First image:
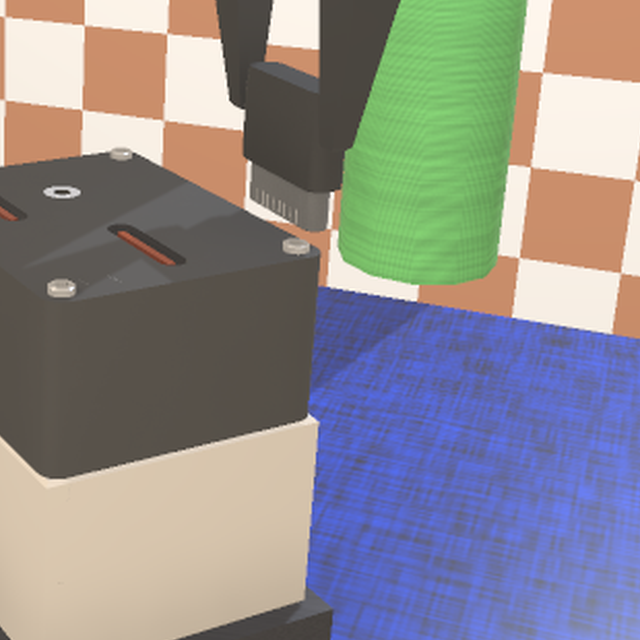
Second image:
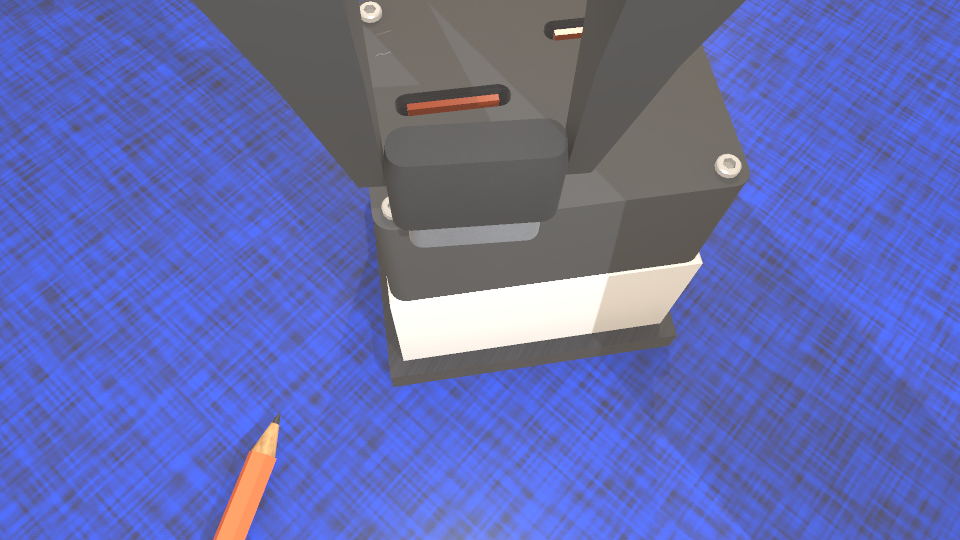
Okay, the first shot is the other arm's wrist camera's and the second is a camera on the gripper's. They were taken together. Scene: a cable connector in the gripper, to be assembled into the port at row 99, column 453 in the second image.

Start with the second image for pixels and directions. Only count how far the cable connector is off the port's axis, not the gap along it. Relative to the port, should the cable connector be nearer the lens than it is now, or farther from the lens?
Farther
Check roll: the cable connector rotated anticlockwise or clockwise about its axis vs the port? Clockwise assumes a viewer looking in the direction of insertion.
clockwise
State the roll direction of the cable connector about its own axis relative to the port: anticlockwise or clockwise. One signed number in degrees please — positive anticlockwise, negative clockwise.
-4
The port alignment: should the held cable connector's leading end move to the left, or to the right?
left
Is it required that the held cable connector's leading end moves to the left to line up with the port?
yes
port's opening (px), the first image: (145, 244)
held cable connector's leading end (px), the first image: (287, 212)
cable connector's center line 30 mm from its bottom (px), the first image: (295, 93)
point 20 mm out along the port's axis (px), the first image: (149, 162)
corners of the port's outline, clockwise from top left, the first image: (101, 226), (127, 222), (192, 262), (166, 267)
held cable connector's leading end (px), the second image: (474, 231)
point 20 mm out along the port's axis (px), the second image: (452, 42)
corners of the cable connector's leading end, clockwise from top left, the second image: (409, 223), (535, 214), (539, 239), (411, 249)
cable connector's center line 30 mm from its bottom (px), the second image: (476, 155)
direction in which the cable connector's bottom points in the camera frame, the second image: [-0.03, 0.42, 0.91]
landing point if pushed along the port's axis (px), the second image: (474, 236)
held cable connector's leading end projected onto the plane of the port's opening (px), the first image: (286, 221)
